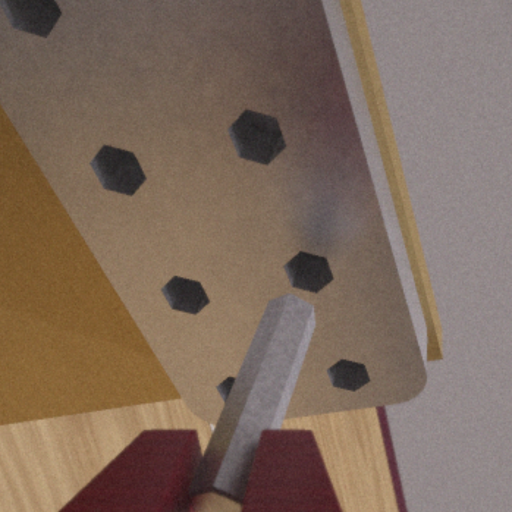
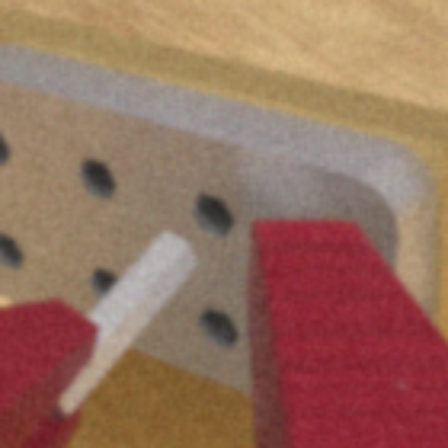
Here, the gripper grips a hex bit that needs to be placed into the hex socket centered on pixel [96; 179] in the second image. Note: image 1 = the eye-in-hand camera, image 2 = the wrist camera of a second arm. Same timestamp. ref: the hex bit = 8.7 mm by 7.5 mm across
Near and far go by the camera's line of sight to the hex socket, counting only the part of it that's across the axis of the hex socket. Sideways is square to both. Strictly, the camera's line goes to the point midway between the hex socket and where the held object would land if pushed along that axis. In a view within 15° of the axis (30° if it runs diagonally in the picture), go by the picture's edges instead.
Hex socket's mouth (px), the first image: (257, 138)
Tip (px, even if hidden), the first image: (293, 311)
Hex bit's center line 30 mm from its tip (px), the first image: (237, 457)
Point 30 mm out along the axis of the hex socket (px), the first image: (209, 242)
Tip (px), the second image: (177, 251)
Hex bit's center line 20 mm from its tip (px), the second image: (112, 325)
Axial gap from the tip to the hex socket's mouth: 0.011 m
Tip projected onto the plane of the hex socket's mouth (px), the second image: (212, 220)
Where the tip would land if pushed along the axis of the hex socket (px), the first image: (302, 273)

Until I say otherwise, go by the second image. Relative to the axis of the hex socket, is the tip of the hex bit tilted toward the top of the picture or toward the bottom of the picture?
Up

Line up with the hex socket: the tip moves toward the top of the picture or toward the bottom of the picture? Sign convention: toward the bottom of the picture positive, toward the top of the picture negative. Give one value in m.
-0.019

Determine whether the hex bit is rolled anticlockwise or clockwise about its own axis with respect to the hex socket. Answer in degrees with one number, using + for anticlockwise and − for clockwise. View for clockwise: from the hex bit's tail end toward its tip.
-15

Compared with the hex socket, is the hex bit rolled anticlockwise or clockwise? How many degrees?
Clockwise, 15°

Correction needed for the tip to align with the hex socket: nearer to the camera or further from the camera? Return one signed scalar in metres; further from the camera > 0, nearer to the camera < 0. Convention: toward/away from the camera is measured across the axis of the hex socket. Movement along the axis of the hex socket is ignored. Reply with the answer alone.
0.017

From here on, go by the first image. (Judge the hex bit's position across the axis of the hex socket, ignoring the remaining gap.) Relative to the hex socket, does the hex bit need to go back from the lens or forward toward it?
Forward toward the lens, 21 mm.

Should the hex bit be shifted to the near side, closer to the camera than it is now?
Yes
